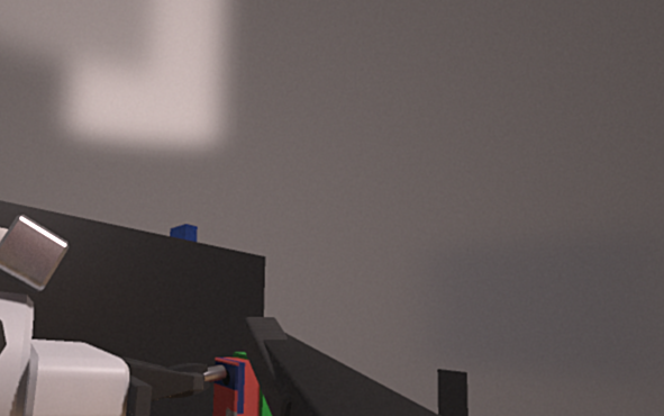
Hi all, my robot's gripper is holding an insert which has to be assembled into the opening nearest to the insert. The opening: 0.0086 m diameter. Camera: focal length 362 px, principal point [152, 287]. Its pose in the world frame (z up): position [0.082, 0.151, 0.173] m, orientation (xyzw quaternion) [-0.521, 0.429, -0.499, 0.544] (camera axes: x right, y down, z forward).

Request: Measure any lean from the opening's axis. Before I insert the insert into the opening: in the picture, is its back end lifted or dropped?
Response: Dropped
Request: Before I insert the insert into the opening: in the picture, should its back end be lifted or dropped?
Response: Lifted
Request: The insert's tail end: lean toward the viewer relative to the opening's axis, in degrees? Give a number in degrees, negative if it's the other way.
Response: 2
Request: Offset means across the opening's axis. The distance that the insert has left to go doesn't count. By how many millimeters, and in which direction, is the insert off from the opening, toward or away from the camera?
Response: 1.9 mm toward the camera
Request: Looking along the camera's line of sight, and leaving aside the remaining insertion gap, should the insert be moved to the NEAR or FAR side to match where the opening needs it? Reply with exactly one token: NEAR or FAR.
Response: FAR
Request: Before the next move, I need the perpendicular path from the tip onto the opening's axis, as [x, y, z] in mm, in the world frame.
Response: [1.2, 0.7, -3.3]
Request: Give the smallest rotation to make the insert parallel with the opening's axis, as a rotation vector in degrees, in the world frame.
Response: [8, 4, -4]
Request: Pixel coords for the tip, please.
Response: [222, 371]
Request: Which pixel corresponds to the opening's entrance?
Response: [225, 377]
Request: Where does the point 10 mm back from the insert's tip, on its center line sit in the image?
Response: [207, 375]
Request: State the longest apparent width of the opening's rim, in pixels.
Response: 16
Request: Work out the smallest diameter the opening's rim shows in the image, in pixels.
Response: 8
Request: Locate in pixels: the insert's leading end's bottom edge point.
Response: [223, 378]
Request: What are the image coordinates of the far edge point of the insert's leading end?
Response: [218, 372]
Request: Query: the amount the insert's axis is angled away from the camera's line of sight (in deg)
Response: 56
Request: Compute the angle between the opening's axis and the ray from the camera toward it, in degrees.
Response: 58
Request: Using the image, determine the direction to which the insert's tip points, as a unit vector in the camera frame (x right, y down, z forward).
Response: [0.90, -0.08, 0.42]
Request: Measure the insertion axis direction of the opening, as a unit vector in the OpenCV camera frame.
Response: [0.93, 0.08, 0.35]
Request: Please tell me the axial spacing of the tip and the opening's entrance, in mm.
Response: 3.3
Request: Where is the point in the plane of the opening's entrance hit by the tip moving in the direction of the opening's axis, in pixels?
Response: [227, 371]
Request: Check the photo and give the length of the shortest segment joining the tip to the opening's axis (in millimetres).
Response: 3.6
